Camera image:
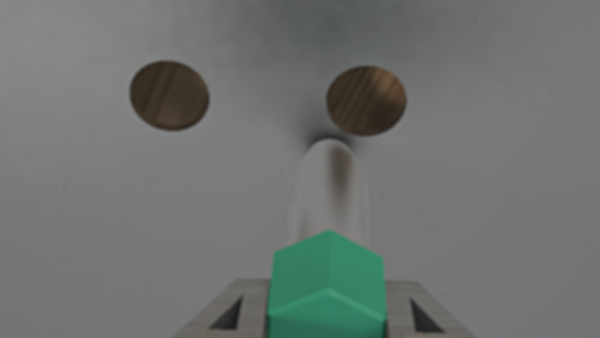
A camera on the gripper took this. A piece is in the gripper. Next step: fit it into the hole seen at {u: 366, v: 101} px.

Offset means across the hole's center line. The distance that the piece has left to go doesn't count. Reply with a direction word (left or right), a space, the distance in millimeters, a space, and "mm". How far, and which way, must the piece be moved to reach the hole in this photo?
right 6.4 mm
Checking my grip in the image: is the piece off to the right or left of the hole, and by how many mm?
Left, 6.4 mm
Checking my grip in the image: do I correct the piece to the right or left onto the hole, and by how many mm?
Right, 6.4 mm
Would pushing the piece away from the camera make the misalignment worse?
Yes
